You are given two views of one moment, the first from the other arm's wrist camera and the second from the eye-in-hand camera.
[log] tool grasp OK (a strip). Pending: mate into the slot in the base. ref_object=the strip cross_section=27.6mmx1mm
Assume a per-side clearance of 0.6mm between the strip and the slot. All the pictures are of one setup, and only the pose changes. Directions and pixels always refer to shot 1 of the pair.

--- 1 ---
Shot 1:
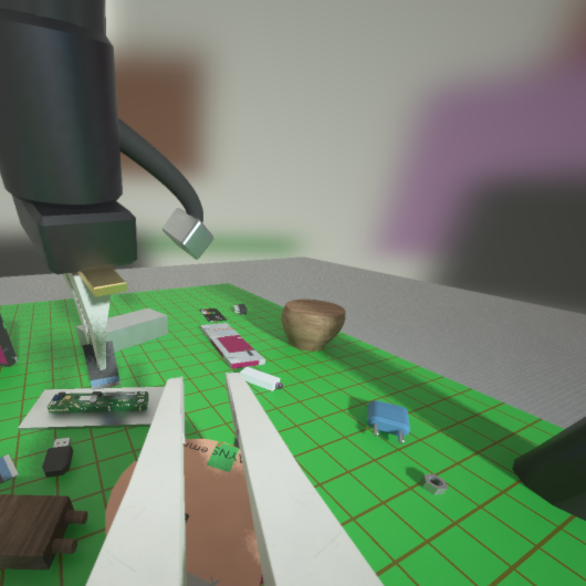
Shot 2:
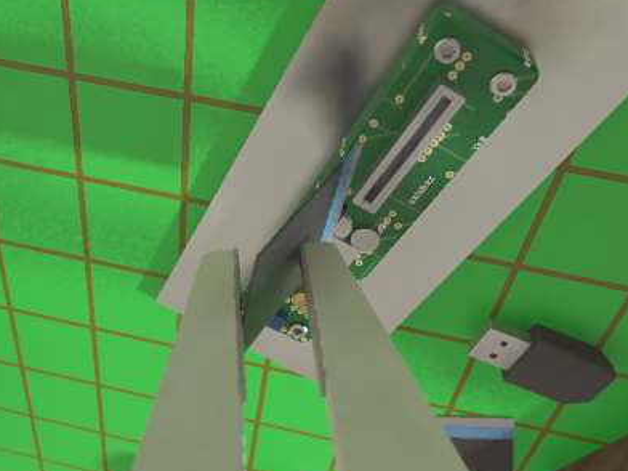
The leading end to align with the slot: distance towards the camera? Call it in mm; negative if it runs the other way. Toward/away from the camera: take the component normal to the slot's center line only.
9.6
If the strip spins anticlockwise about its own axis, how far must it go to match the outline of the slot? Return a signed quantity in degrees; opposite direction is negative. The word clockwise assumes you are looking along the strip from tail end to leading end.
-16

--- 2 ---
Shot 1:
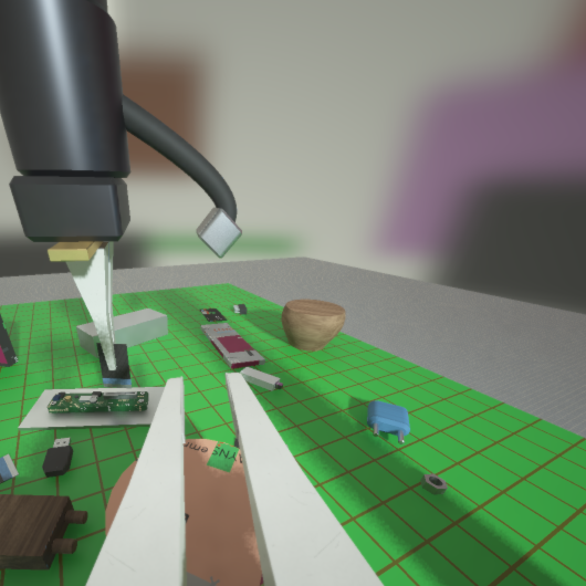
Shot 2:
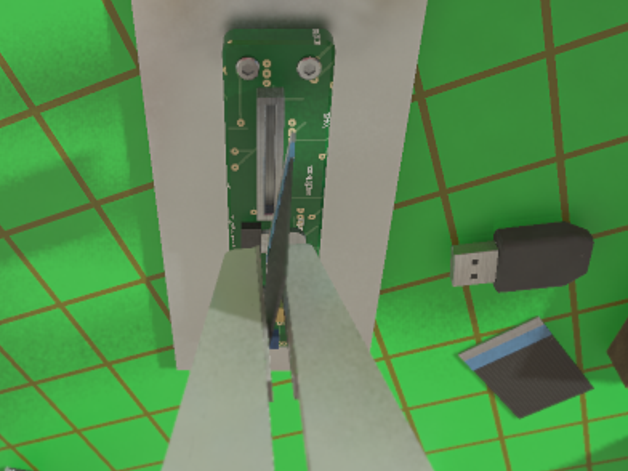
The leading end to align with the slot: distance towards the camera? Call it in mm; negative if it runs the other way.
-2.2
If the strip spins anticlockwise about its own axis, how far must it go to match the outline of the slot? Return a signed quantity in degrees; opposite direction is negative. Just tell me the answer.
9

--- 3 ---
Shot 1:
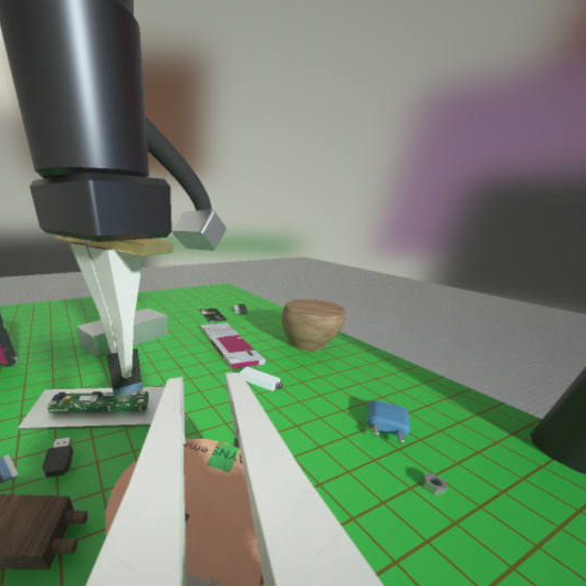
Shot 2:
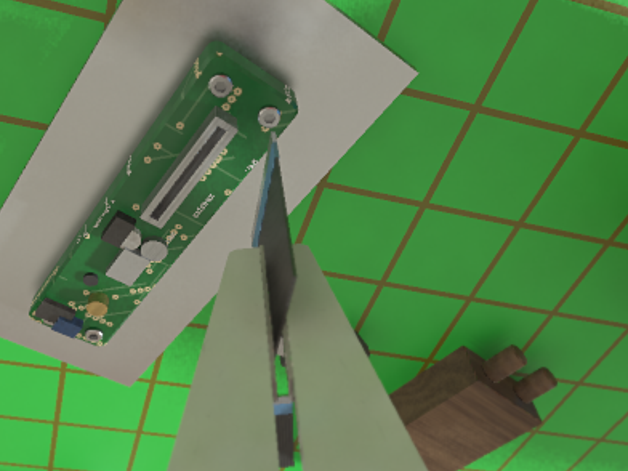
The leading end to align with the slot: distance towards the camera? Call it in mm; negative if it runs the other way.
-15.2
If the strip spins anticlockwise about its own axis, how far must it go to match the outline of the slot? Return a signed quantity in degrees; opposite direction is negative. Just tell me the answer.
-27

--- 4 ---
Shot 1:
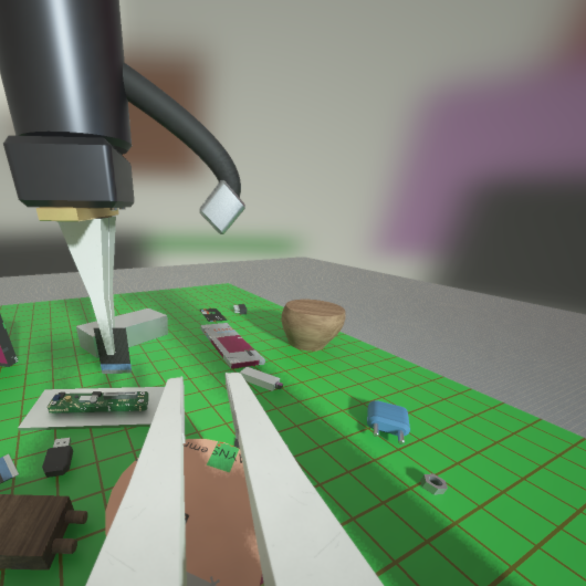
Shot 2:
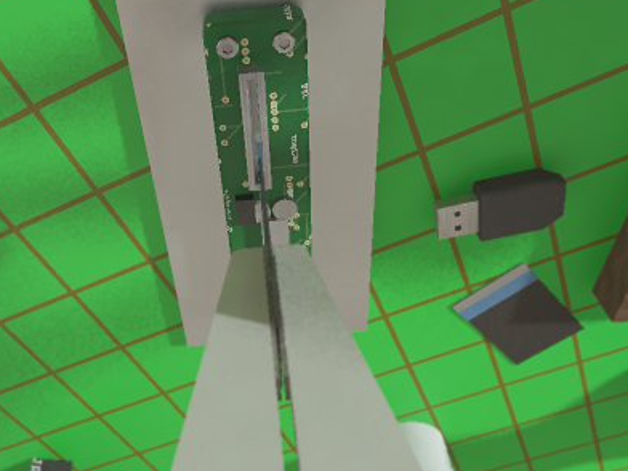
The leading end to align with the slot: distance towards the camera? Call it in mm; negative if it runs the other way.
0.0
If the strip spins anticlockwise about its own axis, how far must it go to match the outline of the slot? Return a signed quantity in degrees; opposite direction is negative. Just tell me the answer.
0

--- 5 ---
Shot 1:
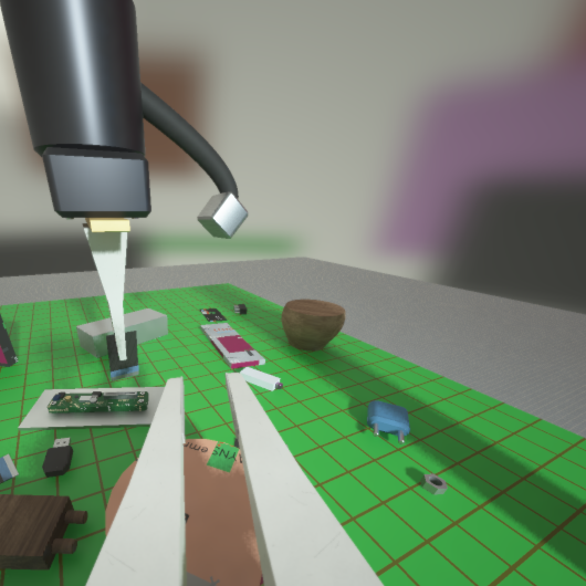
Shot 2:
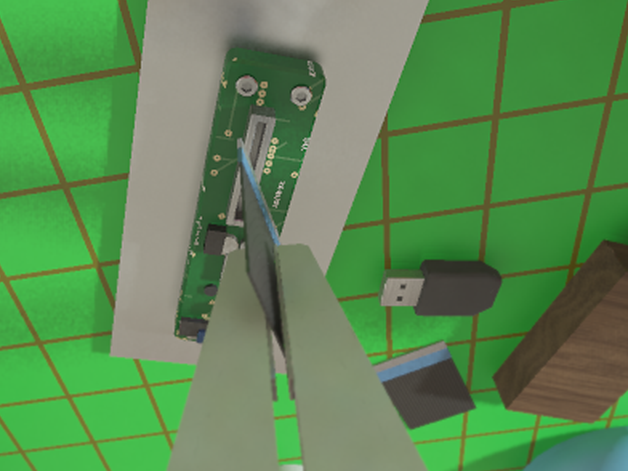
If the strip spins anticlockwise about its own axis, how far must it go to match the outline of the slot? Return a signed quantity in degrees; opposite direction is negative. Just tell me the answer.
-31

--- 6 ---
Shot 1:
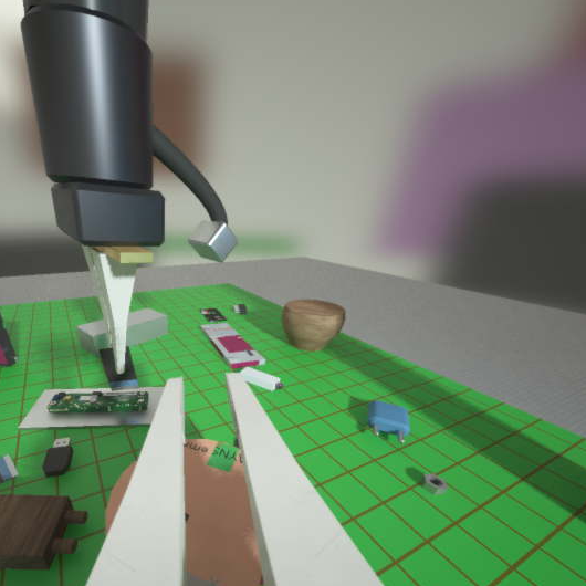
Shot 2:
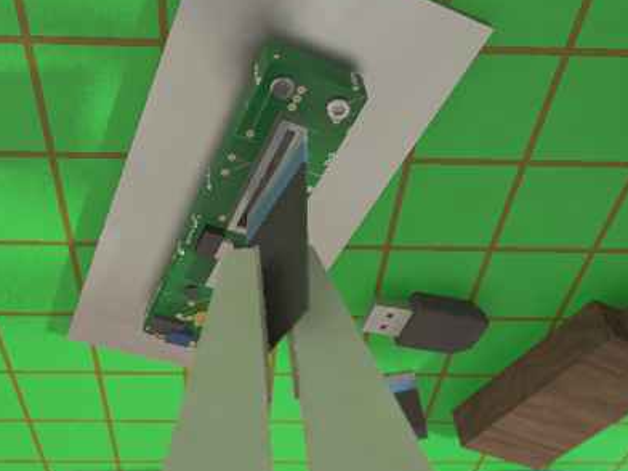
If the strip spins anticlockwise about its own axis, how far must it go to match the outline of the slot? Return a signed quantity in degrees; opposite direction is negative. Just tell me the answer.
2
